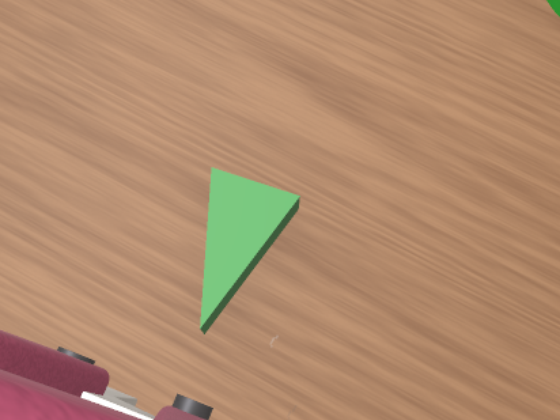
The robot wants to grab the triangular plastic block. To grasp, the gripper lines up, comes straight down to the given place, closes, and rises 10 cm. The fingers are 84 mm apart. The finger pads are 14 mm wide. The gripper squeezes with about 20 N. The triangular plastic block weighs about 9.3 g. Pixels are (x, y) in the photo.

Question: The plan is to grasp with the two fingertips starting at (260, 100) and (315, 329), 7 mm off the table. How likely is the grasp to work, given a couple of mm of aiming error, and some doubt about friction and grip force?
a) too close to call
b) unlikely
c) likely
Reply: a
